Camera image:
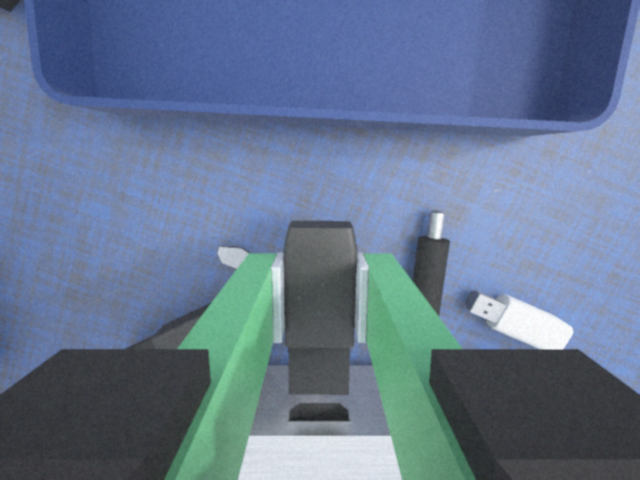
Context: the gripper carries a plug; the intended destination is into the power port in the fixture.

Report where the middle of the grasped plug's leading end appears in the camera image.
(318, 386)
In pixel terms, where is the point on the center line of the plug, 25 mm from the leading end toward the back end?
(319, 316)
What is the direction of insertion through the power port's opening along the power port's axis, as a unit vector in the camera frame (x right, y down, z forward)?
[0.00, 0.98, 0.22]
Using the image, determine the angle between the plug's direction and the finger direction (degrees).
90
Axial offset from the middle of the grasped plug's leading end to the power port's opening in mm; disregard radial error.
9.4 mm
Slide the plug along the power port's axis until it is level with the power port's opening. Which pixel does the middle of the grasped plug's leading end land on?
(318, 411)
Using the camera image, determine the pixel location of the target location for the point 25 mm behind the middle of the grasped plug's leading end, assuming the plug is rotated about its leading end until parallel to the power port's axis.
(318, 316)
